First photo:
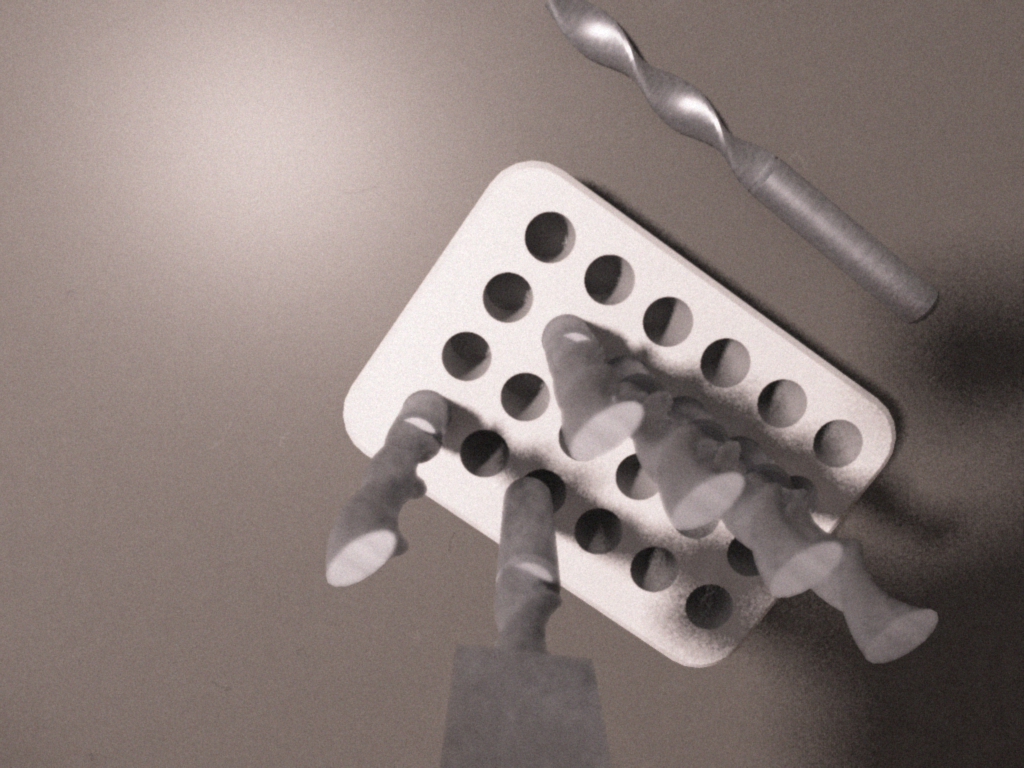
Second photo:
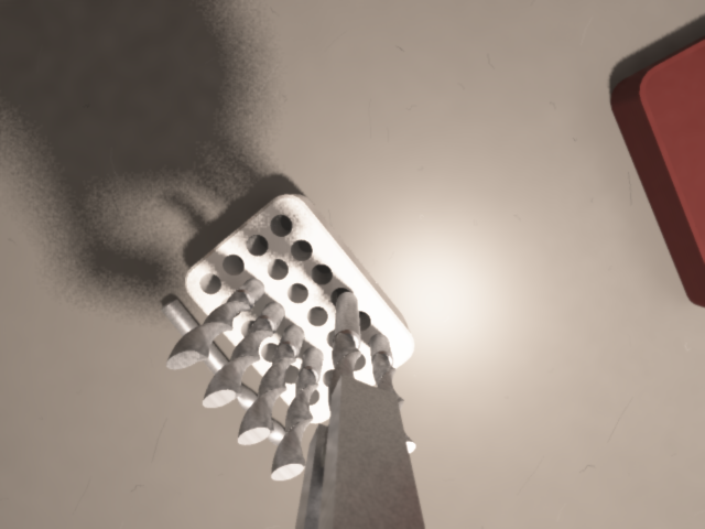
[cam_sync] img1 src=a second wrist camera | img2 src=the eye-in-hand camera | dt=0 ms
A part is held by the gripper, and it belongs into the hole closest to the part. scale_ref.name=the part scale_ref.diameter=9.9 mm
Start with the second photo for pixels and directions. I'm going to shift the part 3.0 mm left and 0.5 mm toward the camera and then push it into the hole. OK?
Yes. It's already straight, so go ahead.

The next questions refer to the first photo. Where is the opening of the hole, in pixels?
(542, 492)

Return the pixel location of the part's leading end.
(527, 499)

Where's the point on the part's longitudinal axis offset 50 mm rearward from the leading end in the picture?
(528, 590)

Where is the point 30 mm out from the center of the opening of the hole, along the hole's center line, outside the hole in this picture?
(546, 542)

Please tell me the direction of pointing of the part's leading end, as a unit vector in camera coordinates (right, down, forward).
[0.02, -0.15, 0.99]

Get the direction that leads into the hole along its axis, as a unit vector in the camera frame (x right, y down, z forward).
[0.00, -0.18, 0.98]

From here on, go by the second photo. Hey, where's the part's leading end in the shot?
(347, 301)

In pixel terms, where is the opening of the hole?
(341, 298)

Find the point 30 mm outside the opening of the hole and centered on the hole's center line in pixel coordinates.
(339, 317)

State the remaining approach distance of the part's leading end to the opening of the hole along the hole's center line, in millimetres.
4.2 mm

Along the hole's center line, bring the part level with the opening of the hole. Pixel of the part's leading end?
(347, 299)

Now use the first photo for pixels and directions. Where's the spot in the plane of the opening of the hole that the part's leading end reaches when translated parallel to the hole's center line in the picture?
(527, 493)
